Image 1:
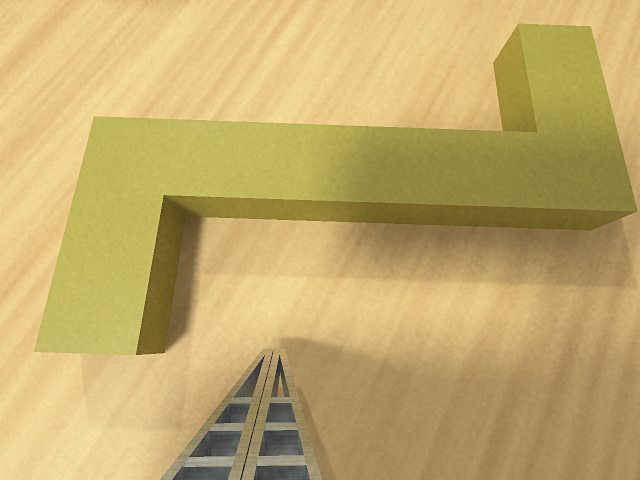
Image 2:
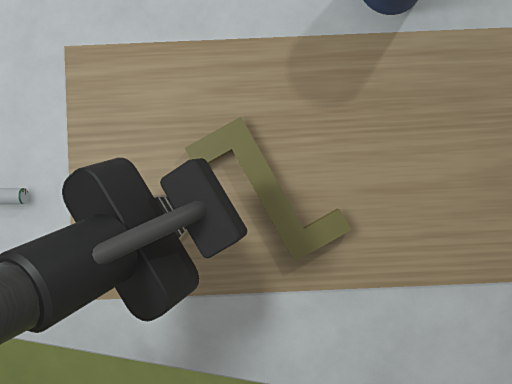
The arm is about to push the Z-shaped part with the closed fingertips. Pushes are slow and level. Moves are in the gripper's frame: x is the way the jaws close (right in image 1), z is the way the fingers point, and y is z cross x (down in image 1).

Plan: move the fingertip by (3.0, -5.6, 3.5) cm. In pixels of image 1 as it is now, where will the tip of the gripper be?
(376, 131)

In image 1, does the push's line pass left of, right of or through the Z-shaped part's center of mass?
Through it

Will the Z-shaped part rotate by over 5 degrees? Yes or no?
No
